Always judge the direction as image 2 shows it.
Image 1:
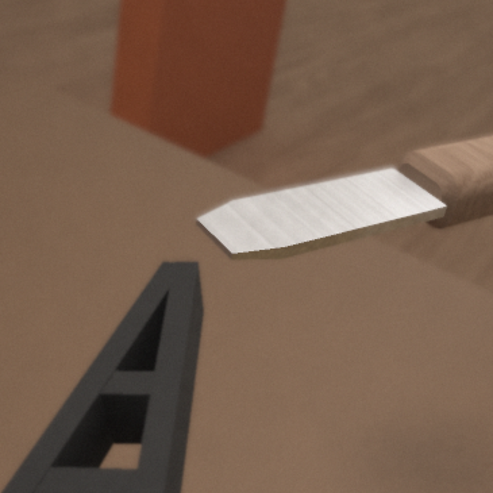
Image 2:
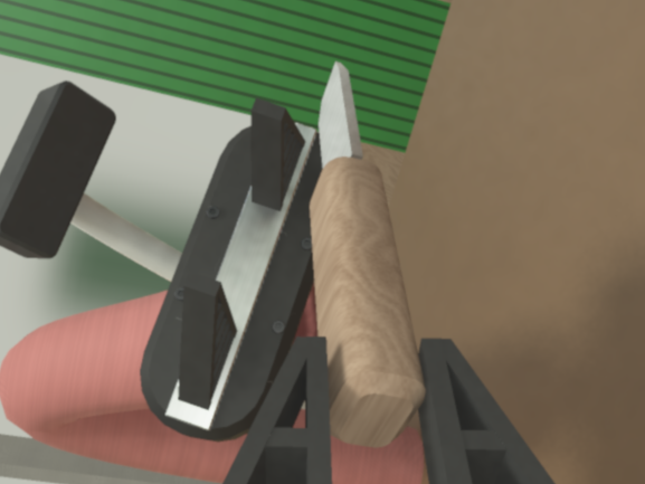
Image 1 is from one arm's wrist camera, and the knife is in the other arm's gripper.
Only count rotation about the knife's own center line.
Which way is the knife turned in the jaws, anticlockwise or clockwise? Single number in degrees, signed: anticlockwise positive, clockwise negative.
-16
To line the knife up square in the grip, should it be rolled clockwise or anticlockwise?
anticlockwise
